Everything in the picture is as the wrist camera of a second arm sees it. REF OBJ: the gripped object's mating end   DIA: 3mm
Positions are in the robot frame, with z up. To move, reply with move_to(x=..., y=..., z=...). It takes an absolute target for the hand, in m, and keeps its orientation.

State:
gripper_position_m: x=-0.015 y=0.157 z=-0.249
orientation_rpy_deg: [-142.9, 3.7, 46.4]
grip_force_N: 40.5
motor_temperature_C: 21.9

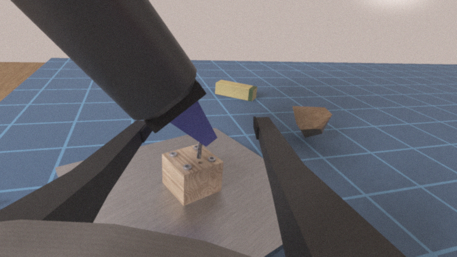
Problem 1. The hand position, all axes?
x=-0.015 y=0.157 z=-0.249

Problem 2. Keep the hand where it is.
move_to(x=-0.015, y=0.157, z=-0.249)

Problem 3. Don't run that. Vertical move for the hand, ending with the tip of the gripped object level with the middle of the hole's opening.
move_to(x=-0.015, y=0.157, z=-0.252)
